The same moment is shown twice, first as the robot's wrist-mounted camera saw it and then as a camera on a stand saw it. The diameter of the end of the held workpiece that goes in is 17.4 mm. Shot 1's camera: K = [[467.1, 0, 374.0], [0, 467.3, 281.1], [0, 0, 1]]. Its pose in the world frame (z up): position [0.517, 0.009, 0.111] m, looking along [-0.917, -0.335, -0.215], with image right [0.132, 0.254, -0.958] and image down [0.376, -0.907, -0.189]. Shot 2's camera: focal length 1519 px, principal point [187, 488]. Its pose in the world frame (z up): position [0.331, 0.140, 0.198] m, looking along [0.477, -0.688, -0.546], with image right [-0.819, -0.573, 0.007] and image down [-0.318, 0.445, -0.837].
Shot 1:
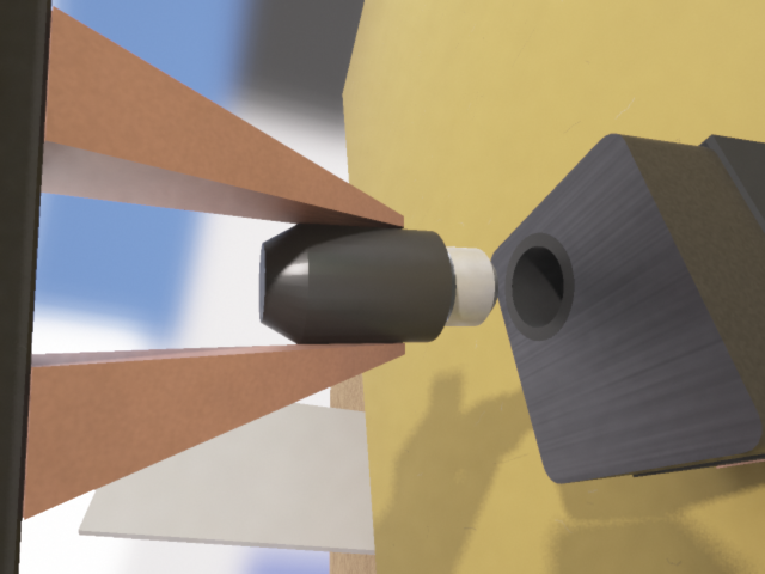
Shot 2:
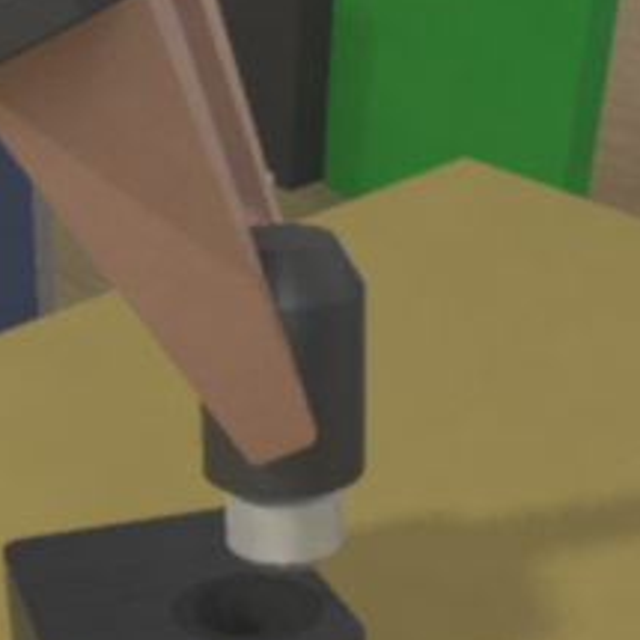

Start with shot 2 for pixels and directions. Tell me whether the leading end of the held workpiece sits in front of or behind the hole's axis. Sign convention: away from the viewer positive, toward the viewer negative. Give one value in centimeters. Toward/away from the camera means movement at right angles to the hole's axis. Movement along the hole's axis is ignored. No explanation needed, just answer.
-0.07
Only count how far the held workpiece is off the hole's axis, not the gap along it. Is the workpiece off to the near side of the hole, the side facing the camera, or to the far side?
near
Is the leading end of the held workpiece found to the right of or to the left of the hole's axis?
right
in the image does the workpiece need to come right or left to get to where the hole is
left
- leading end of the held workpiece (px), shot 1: [483, 287]
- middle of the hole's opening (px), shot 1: [535, 286]
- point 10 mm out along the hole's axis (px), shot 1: [495, 285]
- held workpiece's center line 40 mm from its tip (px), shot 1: [306, 283]
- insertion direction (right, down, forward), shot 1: [0.95, 0.02, 0.31]
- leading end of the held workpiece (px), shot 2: [285, 554]
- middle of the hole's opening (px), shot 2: [247, 608]
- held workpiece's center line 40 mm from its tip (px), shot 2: [280, 296]
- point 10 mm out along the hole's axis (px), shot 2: [245, 549]
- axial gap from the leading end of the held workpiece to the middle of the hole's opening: 0.93 cm
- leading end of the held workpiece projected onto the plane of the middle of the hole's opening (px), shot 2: [286, 609]
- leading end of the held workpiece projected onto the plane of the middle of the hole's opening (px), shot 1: [519, 288]
